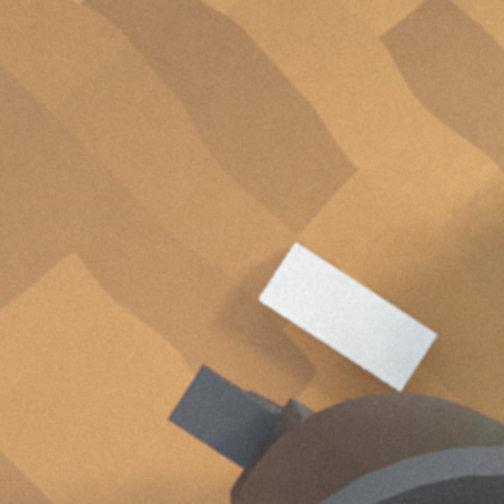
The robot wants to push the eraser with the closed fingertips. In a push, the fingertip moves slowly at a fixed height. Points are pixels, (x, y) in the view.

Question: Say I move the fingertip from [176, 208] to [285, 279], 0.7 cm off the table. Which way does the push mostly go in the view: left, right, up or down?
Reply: right

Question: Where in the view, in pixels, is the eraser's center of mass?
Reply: [346, 316]

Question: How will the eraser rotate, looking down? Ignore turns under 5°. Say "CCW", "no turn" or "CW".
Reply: no turn
